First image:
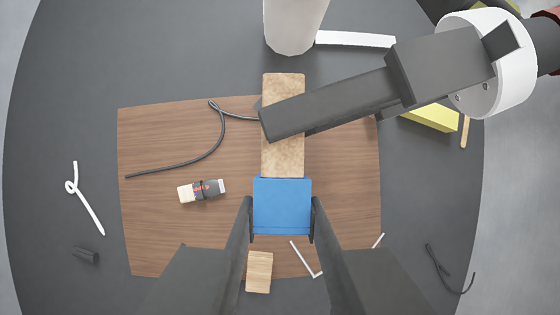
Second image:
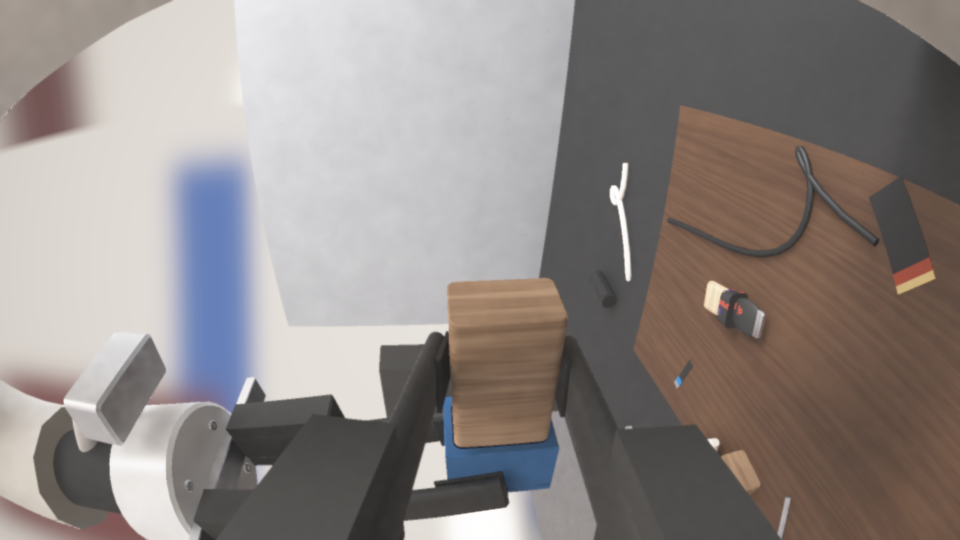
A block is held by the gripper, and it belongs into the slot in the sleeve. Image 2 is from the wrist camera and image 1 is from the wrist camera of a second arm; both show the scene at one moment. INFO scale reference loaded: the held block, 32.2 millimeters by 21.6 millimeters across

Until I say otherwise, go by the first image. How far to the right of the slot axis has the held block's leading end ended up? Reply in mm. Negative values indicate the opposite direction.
0.0

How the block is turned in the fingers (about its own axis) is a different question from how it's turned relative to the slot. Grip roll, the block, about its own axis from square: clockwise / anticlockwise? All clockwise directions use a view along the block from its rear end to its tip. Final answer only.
anticlockwise

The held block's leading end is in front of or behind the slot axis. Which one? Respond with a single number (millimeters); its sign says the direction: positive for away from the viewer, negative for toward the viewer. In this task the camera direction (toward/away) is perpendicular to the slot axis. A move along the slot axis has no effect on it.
+0.2
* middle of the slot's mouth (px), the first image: [281, 175]
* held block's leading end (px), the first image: [281, 175]
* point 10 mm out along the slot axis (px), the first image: [282, 157]
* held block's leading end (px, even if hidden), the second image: [498, 421]
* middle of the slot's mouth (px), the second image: [498, 421]
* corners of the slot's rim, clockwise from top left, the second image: [450, 401], [538, 395], [550, 442], [453, 449]
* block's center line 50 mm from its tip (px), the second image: [504, 307]
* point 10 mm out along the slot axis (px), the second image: [499, 403]
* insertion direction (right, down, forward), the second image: [-0.01, 0.87, 0.50]
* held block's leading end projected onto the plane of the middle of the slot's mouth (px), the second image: [498, 421]
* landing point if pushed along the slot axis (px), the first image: [281, 175]
